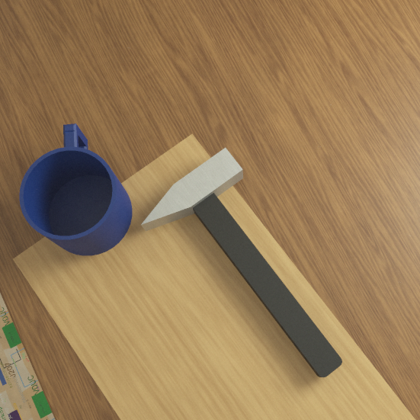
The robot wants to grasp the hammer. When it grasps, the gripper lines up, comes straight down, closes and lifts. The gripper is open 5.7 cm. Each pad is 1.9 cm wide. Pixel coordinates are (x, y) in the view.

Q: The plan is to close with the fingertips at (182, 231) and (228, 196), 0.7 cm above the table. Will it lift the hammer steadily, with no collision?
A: No.
